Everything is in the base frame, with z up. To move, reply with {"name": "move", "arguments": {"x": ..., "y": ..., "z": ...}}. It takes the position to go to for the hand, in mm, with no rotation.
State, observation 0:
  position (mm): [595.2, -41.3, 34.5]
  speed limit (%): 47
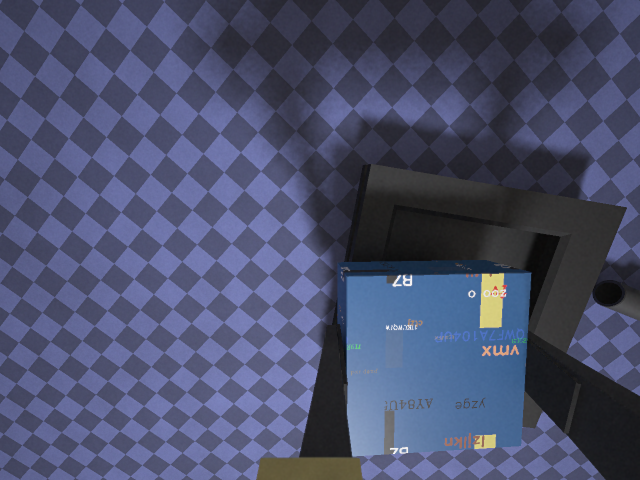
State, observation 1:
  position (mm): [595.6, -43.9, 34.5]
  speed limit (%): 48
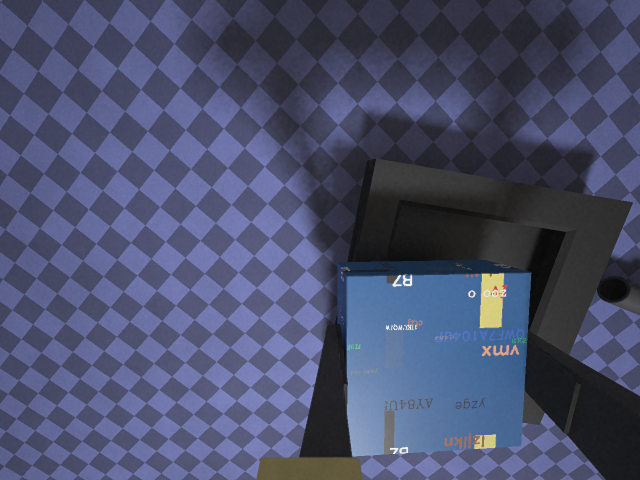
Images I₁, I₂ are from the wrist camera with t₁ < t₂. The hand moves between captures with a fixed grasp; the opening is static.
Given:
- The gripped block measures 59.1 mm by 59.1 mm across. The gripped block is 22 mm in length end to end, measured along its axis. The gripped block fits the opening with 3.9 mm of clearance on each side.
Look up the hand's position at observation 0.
[595.2, -41.3, 34.5]
